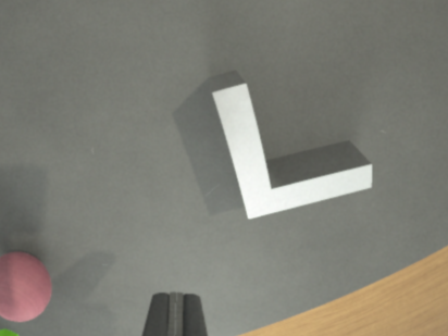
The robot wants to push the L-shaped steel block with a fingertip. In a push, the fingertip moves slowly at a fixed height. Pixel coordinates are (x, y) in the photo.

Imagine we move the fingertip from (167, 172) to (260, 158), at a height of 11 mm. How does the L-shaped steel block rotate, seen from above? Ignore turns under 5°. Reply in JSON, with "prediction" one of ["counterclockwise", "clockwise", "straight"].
{"prediction": "straight"}
